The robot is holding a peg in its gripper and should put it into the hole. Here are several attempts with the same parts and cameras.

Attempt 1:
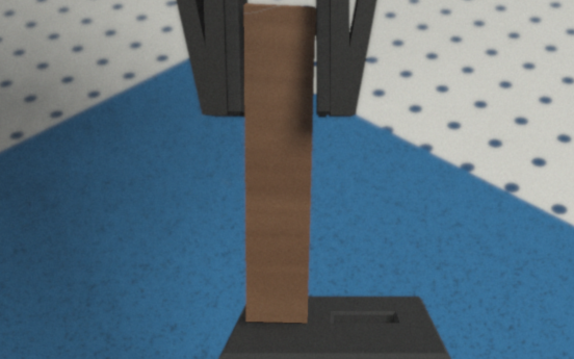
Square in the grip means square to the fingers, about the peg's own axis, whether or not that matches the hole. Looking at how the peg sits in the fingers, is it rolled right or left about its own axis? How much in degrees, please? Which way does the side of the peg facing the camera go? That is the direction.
left, 0.1°
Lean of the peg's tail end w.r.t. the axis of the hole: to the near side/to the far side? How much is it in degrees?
near side, 7.9°
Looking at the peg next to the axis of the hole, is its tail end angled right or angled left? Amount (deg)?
right, 2.2°
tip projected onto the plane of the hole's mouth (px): (277, 320)

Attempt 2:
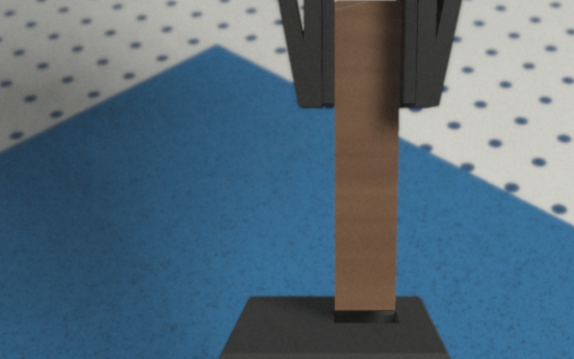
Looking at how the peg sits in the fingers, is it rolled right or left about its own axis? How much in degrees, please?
0.0°
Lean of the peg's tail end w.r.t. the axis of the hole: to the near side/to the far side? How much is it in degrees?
0.0°
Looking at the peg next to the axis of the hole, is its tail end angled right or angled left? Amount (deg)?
0.0°
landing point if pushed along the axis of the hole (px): (364, 316)

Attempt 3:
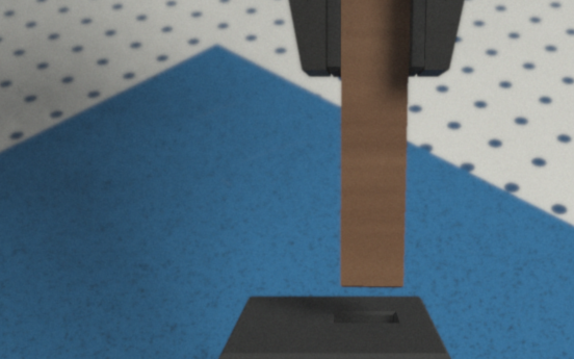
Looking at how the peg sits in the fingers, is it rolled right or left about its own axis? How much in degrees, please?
0.0°
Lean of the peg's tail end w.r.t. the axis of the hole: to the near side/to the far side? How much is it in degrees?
0.0°
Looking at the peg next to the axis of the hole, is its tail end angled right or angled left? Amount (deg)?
0.0°
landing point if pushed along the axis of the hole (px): (371, 322)

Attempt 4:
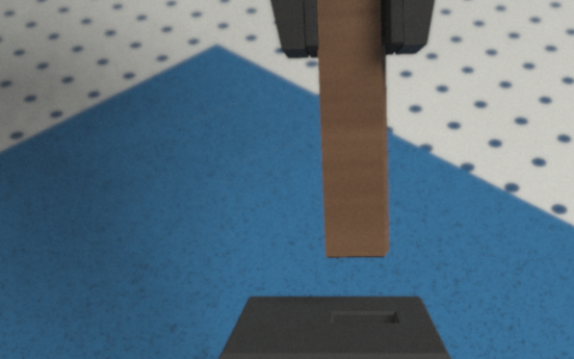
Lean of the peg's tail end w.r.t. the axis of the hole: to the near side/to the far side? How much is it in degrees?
near side, 0.1°
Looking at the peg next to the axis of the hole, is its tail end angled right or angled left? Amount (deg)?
left, 2.0°
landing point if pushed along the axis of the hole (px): (357, 313)

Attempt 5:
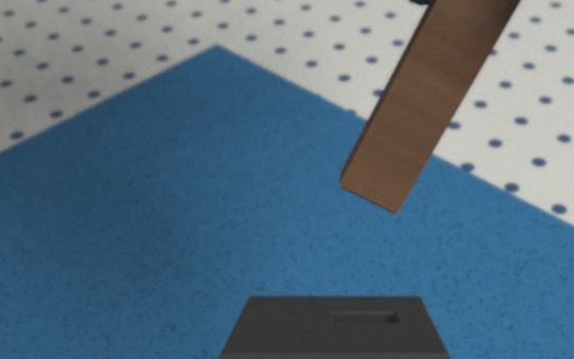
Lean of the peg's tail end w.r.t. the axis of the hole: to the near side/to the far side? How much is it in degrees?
near side, 14.2°
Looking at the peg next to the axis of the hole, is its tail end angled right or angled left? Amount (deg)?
right, 27.2°
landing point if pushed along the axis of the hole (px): (365, 324)

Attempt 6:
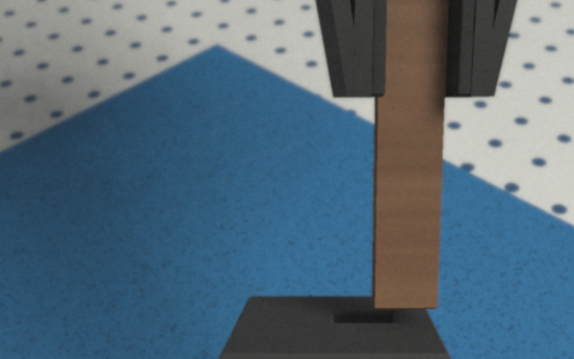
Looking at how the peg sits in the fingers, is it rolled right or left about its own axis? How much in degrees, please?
left, 5.8°
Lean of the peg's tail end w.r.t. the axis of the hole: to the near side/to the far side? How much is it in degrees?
0.0°
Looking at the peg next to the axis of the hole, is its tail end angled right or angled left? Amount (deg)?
right, 0.1°
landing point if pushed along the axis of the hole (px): (403, 323)

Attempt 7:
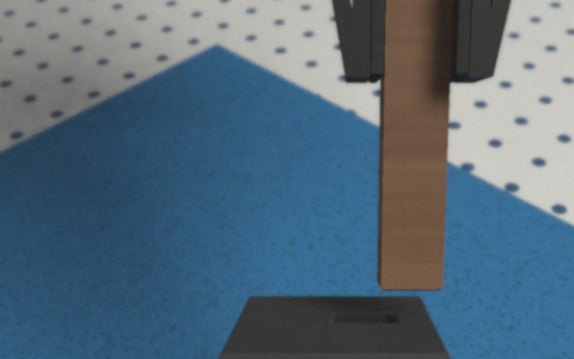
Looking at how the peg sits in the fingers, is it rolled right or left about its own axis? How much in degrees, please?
right, 3.3°
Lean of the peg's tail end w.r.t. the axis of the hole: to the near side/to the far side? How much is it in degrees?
0.0°
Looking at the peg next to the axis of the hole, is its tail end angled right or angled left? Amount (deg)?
0.0°
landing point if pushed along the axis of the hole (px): (408, 320)

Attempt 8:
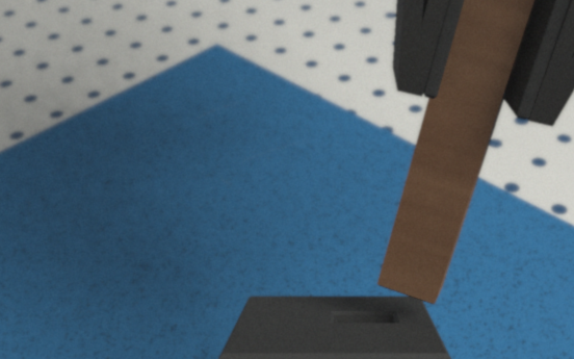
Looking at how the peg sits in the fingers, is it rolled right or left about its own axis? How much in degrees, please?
left, 16.8°
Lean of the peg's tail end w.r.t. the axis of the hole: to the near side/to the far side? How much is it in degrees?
near side, 14.7°
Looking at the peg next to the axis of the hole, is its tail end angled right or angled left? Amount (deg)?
right, 13.3°
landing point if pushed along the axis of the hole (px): (408, 317)
